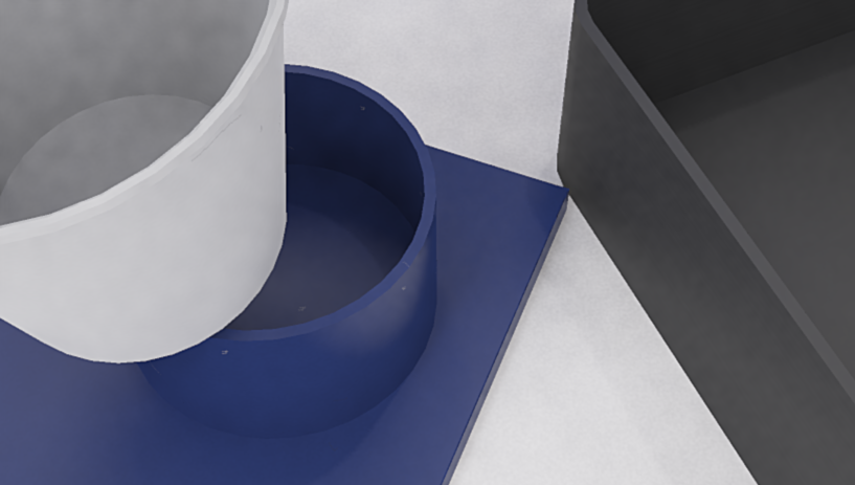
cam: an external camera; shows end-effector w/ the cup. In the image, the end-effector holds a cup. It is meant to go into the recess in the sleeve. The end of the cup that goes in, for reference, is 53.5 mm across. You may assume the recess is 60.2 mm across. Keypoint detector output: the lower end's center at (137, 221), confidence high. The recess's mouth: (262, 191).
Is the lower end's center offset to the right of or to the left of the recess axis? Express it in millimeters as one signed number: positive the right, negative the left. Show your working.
Lower end at (137, 221), recess at (262, 191)
Gap along the axis ≈ 4.9 mm
Pushed straight in, it lands at (142, 237)
Its miss has a component of 128.1 px to the left
Scale that way ≈ 5.52 px/mm
Offset = 128.1 / 5.52 = 23.2 mm
Final answer: -23.2
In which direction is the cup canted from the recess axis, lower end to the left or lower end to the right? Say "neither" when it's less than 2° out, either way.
right
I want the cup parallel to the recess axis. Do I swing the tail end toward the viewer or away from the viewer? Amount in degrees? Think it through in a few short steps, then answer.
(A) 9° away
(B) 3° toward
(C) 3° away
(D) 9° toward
Lower end at (137, 221)
50 mm back along its center line: (48, 68)
If it were straight, that would be at (74, 22)
The difference has a component of 36.1 px toward the viewer
At about 4.9 px/mm, that's 36.1 / 4.9 = 7.4 mm
Its tail end leans asin(7.4 / 50) = 9° that way, so its lower end points away from the viewer
Final answer: A
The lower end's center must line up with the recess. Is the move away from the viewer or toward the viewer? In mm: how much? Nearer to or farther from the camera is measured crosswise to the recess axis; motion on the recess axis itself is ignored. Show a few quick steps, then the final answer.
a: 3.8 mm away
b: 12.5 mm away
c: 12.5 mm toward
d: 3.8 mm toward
Lower end at (137, 221), recess at (262, 191)
Gap along the axis ≈ 4.9 mm
Pushed straight in, it lands at (142, 237)
Its miss has a component of 16.4 px toward the viewer
Scale that way ≈ 4.34 px/mm
Offset = 16.4 / 4.34 = 3.8 mm
Final answer: a
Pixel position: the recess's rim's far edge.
(230, 76)
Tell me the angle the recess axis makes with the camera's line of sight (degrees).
38°
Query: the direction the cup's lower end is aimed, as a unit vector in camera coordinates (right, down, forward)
[0.05, 0.42, 0.91]
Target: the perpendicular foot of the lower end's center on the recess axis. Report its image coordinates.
(260, 175)
